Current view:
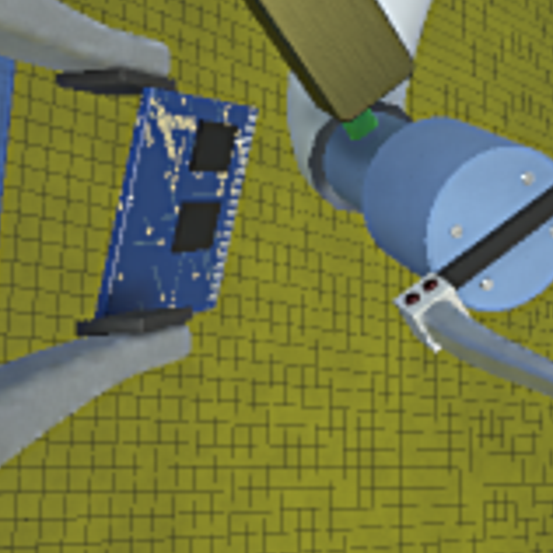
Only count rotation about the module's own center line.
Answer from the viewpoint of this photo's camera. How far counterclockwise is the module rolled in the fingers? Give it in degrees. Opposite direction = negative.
-16.9
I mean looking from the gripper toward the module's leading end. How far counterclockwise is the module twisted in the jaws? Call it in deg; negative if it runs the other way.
-16.9
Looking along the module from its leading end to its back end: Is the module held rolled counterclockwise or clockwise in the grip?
Counterclockwise
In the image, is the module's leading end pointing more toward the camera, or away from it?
Away
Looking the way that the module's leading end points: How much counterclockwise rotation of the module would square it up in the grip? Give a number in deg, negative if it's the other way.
16.9
